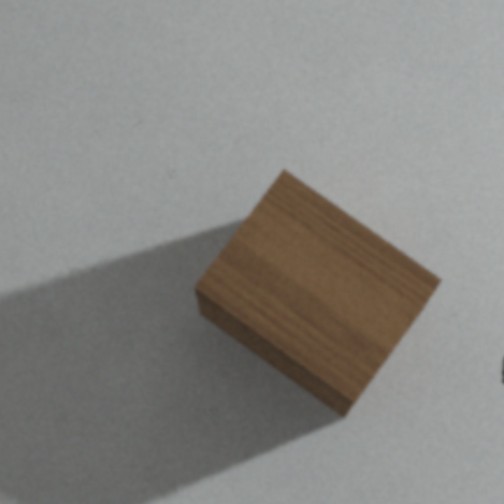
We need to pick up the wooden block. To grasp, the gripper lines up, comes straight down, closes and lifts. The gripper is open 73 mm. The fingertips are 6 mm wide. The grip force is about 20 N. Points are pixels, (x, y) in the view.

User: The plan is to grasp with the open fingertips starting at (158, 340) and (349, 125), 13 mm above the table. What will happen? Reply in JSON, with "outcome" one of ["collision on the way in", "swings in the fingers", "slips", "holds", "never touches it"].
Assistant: {"outcome": "holds"}
